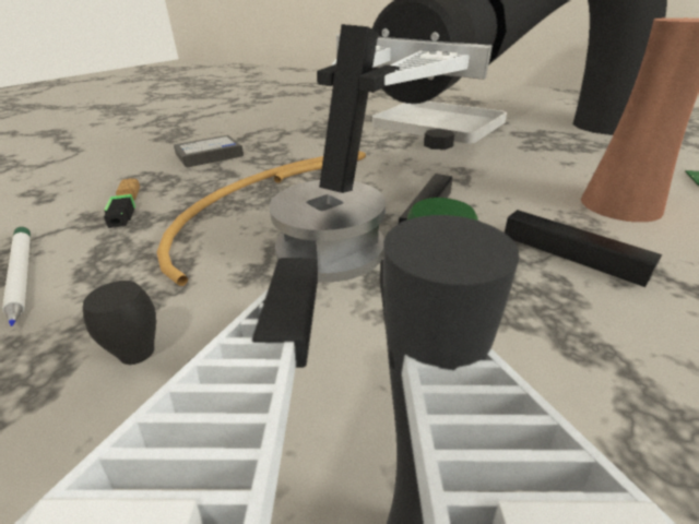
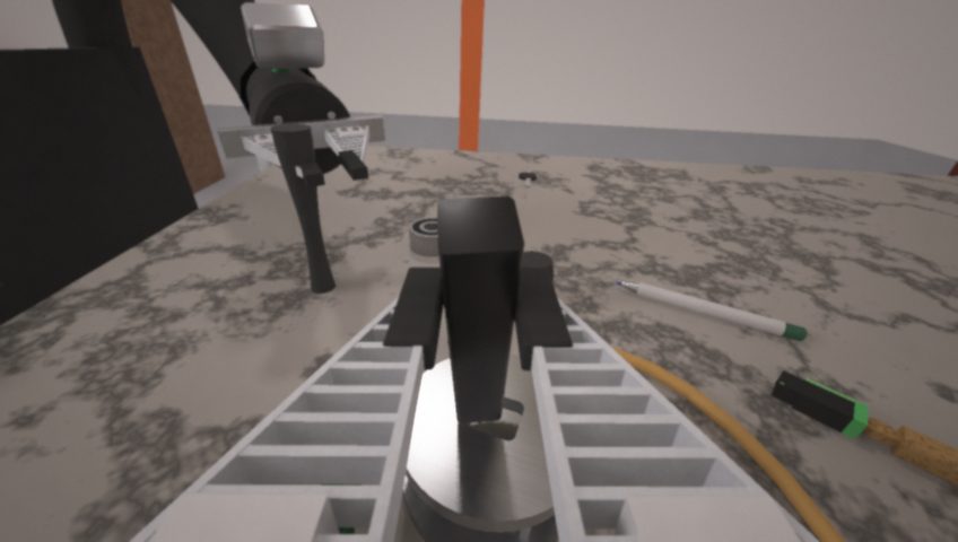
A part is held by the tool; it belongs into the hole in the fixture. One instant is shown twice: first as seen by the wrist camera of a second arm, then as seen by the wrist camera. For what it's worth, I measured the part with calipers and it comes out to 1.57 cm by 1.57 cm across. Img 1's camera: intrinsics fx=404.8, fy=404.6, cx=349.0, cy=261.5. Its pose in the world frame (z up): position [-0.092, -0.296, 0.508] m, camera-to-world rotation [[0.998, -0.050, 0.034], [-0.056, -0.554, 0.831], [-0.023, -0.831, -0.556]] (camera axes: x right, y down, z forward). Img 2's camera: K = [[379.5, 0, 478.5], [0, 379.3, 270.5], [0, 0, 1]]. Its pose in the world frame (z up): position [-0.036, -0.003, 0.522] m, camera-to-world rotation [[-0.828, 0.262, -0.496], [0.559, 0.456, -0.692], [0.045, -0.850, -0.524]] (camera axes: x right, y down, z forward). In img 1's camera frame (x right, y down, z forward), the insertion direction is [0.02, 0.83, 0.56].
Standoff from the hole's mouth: 9.7 mm
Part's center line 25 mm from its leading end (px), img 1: [342, 145]
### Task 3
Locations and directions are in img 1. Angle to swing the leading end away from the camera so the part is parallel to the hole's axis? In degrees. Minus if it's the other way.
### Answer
+13
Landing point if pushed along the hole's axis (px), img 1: [336, 204]
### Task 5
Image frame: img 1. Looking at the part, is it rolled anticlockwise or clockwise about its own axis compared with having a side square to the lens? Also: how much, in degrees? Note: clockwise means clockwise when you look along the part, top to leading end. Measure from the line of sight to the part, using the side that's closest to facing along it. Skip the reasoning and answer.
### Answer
25° clockwise
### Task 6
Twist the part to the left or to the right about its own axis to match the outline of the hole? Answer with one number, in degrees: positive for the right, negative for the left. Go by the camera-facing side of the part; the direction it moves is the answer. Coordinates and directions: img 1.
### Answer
-25
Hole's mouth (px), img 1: [324, 202]
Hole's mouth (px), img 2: [496, 414]
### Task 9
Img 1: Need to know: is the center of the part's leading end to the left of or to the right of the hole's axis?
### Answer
Right
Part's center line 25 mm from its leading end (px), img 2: [477, 366]
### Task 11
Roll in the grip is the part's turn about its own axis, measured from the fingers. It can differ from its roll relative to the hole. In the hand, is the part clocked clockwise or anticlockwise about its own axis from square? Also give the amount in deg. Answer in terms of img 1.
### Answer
5° anticlockwise
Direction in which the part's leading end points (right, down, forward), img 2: [-0.01, 0.66, 0.75]
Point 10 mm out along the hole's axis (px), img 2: [498, 396]
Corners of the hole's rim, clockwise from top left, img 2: [482, 389], [526, 403], [513, 443], [465, 426]
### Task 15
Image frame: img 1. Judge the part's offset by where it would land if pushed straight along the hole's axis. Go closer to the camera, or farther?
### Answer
Farther.
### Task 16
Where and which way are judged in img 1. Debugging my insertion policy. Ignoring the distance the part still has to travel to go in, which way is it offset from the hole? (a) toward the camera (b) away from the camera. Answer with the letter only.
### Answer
a
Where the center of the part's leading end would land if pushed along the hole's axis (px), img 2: [476, 417]
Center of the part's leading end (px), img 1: [335, 188]
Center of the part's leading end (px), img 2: [477, 399]
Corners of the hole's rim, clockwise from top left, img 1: [303, 201], [327, 193], [345, 202], [321, 211]
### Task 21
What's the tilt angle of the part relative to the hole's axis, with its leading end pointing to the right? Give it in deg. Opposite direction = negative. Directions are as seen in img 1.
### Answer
-11
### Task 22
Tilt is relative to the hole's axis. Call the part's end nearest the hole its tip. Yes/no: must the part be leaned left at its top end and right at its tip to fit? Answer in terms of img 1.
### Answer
yes
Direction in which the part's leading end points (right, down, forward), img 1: [-0.16, 0.93, 0.34]
